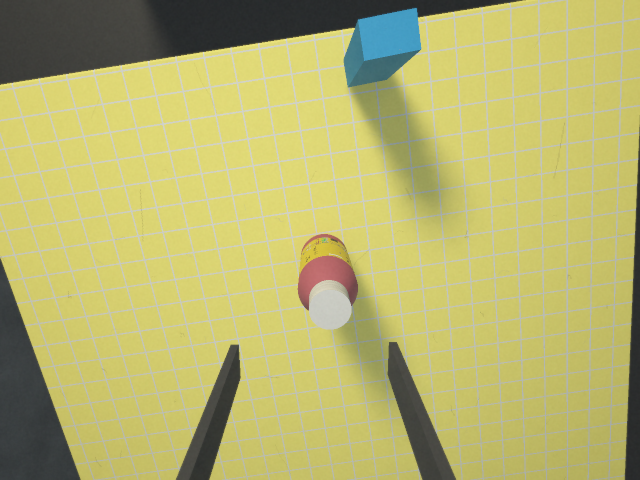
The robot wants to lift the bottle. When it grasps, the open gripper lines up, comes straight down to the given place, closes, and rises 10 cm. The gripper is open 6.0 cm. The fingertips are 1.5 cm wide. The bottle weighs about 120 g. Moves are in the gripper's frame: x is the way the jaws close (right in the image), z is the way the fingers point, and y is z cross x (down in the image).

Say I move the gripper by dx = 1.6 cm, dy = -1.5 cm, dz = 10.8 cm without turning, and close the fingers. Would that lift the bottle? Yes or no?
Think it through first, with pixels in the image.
Open fingertips: (291, 252) and (381, 251)
Their height above the table: 11.0 cm
Way in: clear.
Between the pads: nothing. They close 1.4 cm to the side of it.
Answer: No

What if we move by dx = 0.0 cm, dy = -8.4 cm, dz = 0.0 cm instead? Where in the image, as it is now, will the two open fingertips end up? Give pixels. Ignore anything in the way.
(227, 148) and (395, 146)

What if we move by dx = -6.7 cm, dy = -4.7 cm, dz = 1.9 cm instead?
(82, 237) and (225, 236)
